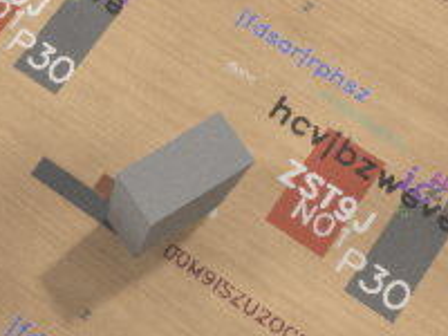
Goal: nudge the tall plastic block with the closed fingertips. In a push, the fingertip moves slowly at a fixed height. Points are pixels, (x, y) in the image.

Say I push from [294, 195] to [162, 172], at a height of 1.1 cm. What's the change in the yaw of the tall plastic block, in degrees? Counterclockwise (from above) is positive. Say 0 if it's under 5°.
32
